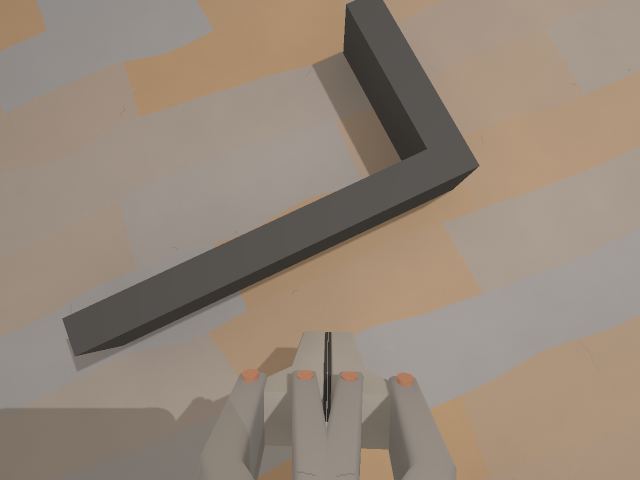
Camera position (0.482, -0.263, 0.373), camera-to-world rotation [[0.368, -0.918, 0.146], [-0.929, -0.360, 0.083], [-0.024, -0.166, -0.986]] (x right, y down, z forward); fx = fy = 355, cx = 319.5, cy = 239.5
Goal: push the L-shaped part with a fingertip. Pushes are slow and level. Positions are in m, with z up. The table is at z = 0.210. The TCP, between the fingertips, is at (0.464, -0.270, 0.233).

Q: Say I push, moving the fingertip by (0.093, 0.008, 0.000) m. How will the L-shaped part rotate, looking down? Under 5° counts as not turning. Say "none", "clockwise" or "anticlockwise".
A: anticlockwise

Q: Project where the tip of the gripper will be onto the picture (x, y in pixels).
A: (390, 132)

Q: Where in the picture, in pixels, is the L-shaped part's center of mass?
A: (316, 196)

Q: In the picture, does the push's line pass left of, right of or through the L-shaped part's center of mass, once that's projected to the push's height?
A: Right of it
